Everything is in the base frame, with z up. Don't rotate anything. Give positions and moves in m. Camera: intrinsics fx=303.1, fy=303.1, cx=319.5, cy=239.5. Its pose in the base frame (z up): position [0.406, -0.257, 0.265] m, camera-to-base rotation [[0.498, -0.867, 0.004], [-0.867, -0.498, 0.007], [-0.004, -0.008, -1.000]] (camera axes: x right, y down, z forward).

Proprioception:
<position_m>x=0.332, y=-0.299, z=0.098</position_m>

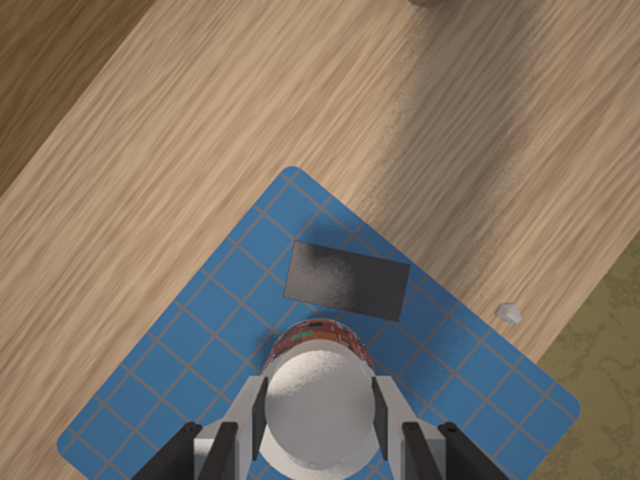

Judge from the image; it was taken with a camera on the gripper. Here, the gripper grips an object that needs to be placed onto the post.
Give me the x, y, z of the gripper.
x=0.332, y=-0.299, z=0.098
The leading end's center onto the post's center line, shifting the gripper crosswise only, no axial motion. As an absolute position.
x=0.299, y=-0.316, z=0.098
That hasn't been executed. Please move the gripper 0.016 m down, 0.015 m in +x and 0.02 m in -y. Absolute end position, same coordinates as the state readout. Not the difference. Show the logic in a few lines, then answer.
Now at x=0.332, y=-0.299, z=0.098
Move by x=0.015, y=-0.020, z=-0.016
x: 0.332 + 0.015 = 0.347
y: -0.299 - 0.020 = -0.319
z: 0.098 - 0.016 = 0.082
Answer: x=0.347, y=-0.319, z=0.082
